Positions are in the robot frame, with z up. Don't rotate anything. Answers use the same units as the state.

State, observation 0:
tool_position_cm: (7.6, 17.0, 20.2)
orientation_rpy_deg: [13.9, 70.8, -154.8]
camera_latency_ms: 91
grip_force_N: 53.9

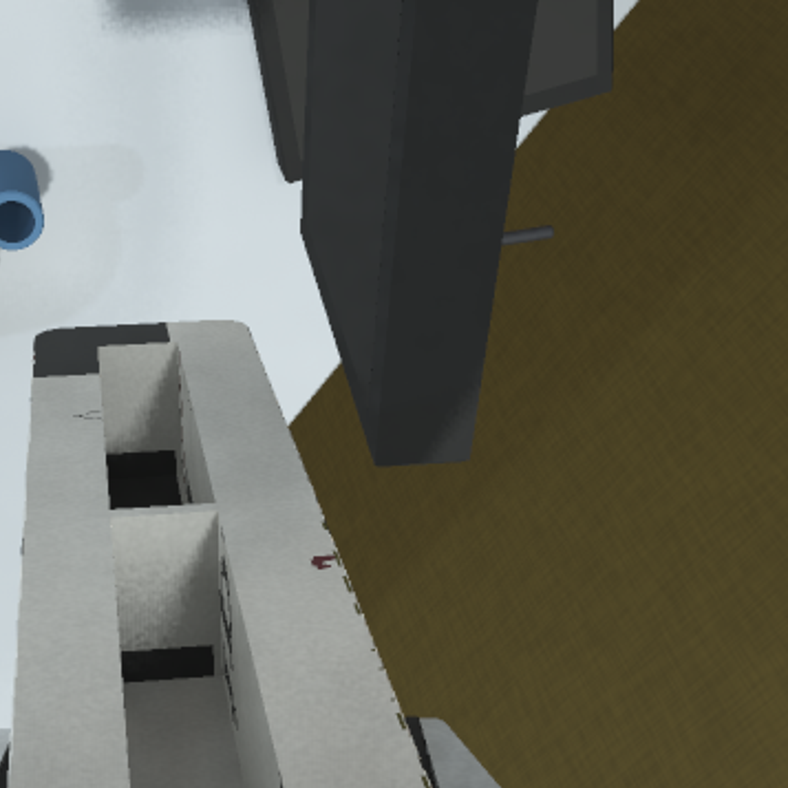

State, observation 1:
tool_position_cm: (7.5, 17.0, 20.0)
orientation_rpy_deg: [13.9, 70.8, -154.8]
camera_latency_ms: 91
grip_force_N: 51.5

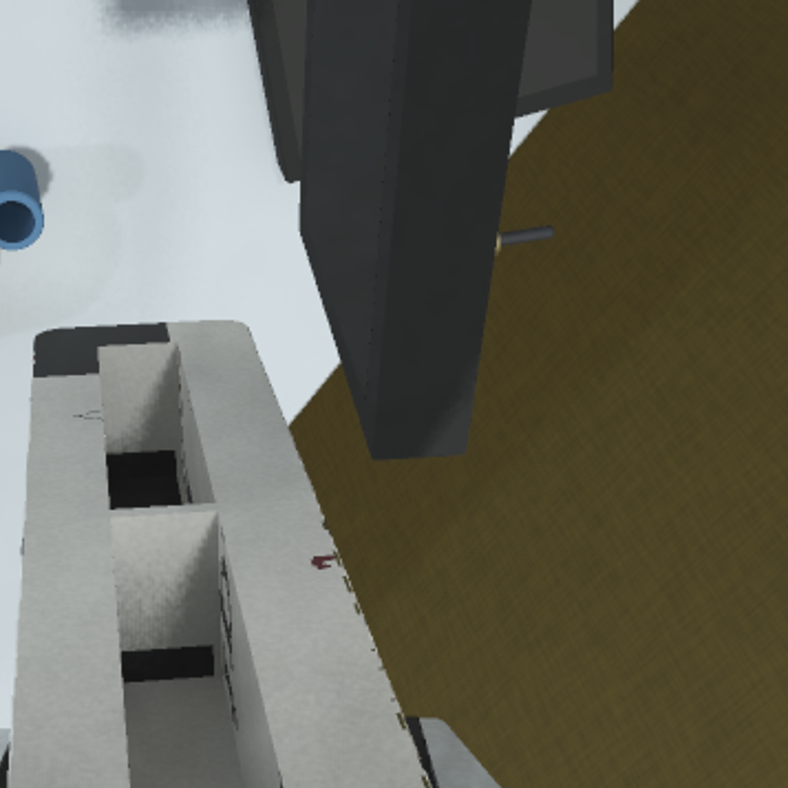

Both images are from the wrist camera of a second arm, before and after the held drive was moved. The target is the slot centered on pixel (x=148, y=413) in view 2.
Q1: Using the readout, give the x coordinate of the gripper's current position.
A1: 7.5

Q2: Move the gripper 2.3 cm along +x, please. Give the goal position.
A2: (9.8, 17.0, 20.0)

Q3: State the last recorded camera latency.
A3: 91 ms
